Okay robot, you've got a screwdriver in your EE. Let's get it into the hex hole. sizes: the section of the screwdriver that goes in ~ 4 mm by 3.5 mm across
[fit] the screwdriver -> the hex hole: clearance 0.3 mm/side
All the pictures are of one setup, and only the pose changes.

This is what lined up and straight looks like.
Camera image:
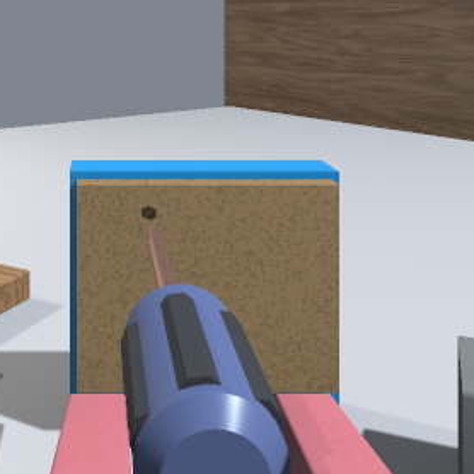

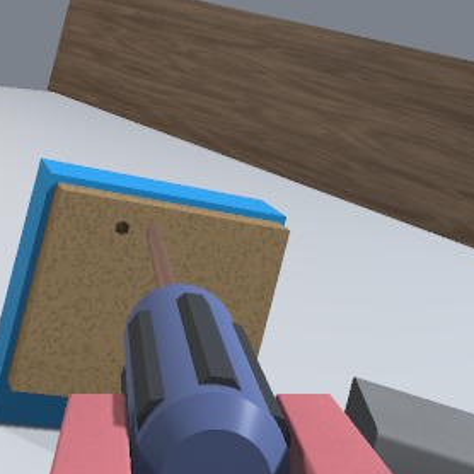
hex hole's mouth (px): (122, 228)
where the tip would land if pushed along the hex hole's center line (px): (127, 203)
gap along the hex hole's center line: 23.3 mm

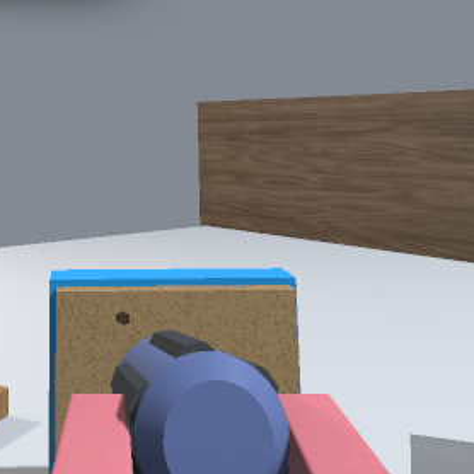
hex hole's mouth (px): (122, 318)
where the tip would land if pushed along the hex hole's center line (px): (119, 320)
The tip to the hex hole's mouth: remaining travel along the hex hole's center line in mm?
Hard to tell from nearly end-on: about 21 to 48 mm. A side view would settle it.

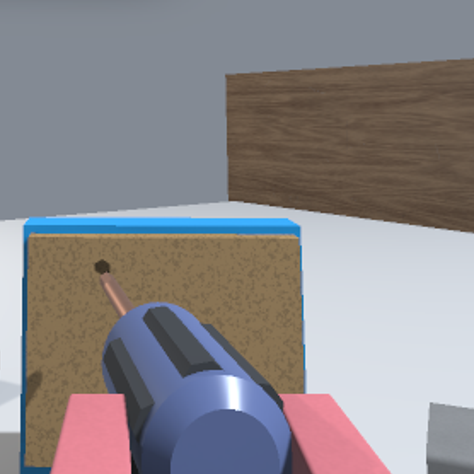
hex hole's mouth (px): (102, 268)
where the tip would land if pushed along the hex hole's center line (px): (106, 270)
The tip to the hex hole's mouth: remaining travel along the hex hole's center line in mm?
Hard to tell from nearly end-on: about 0 to 17 mm. A side view would settle it.

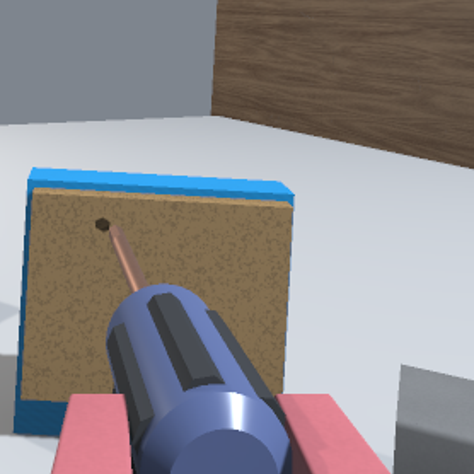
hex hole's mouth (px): (102, 225)
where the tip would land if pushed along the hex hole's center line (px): (113, 212)
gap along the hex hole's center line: 19.6 mm

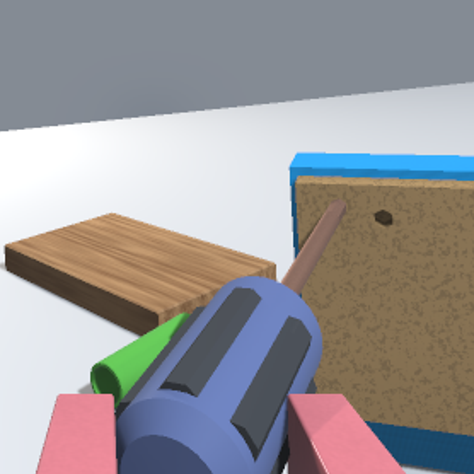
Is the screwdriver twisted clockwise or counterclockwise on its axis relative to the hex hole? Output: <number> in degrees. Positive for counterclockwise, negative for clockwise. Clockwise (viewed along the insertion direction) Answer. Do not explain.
-6
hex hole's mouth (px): (383, 218)
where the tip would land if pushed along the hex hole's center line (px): (339, 203)
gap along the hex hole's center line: 2.0 mm

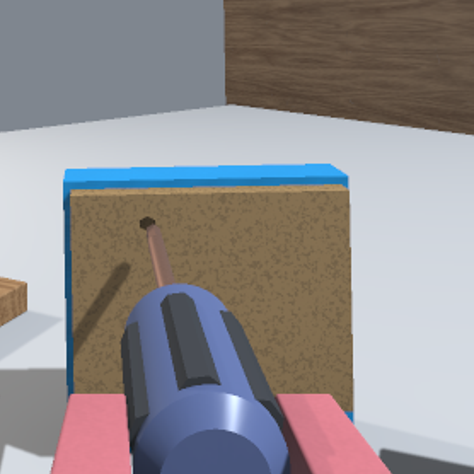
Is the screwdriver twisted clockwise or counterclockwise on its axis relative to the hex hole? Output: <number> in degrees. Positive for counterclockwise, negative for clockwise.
-1
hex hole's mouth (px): (147, 224)
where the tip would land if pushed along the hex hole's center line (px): (151, 226)
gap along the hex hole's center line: 4.7 mm

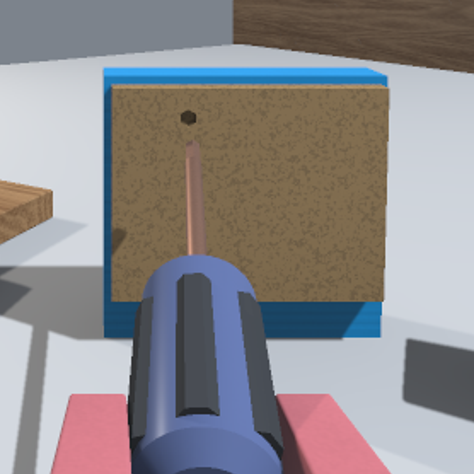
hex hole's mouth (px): (188, 118)
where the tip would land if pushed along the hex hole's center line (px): (187, 136)
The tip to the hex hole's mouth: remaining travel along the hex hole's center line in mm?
Hard to tell from nearly end-on: about 0 to 16 mm. A side view would settle it.
